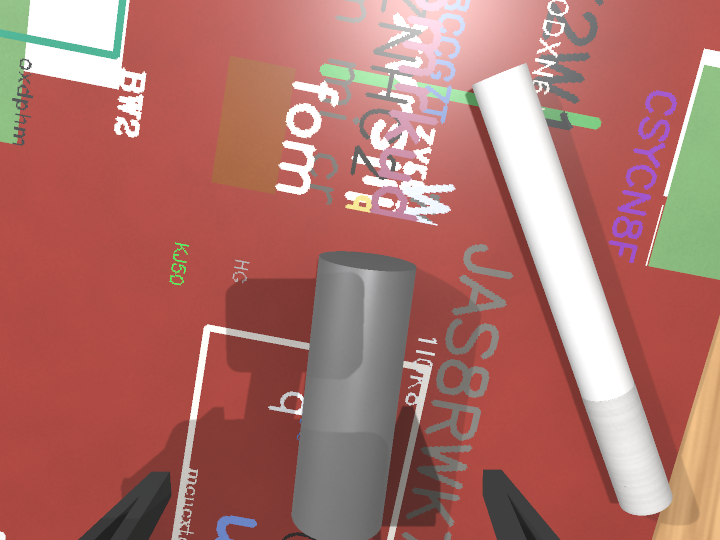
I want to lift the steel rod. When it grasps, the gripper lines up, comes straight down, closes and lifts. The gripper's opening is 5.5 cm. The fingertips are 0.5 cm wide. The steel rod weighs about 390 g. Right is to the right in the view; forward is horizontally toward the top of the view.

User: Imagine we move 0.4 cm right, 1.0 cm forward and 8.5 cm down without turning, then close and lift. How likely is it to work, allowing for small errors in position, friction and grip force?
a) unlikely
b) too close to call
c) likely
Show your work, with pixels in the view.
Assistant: Open fingertips: (265, 310) and (448, 309)
Their height above the table: 0.8 cm
Way in: clear.
The fingers overlap it by 2.0 cm from their tips.
Width at the pads: 2.8 cm
Once gripped, the pads press on it about 5° from head-on.
Weight: about 390 g
Center of mass: (351, 393), 2.4 cm horizontally from the middle of where it's gripped
The pads can hold that.
Answer: c

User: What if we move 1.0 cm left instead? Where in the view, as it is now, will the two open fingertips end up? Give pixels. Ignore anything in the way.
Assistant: (114, 483) and (425, 481)

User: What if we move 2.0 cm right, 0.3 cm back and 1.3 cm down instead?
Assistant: (289, 463) and (570, 462)

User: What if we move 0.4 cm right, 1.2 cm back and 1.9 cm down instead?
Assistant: (217, 488) and (481, 486)

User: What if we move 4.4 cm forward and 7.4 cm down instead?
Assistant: (240, 200) and (440, 198)

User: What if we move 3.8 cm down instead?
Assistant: (217, 402) and (454, 400)

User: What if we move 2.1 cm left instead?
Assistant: (50, 483) and (361, 481)

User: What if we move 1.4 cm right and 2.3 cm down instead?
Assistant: (269, 428) and (530, 426)
